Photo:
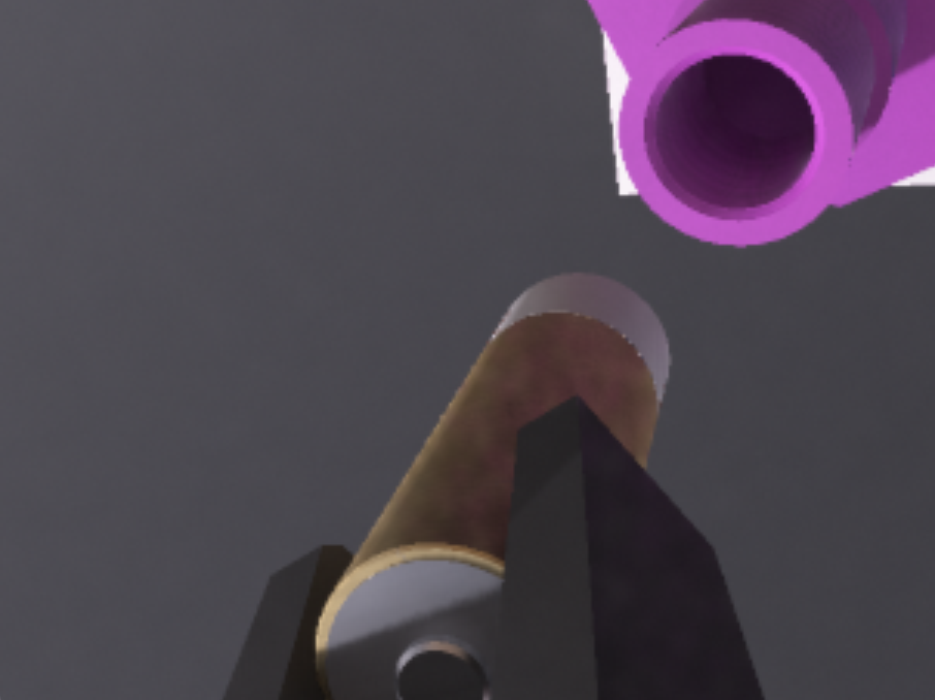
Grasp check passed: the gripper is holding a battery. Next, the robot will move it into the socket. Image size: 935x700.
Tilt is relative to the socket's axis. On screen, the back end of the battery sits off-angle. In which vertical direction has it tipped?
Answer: Up
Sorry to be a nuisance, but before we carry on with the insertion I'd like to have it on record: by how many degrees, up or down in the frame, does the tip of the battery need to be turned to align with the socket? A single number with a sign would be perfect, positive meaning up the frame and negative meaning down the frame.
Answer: +4°
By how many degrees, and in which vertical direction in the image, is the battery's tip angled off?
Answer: 4° down
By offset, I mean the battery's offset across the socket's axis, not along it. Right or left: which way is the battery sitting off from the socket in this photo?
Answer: left
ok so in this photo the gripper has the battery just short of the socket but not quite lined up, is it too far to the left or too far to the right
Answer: too far to the left
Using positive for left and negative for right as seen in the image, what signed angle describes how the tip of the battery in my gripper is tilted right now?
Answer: 6°
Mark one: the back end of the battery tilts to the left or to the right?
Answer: right
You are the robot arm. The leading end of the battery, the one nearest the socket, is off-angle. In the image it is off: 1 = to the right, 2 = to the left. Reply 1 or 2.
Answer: 2
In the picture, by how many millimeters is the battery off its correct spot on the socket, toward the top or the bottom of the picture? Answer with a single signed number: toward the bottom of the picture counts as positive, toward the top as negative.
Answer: +8.5 mm
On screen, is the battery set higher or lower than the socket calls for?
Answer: lower
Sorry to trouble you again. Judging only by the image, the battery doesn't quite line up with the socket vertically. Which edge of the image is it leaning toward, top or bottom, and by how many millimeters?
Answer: Bottom, 8.5 mm
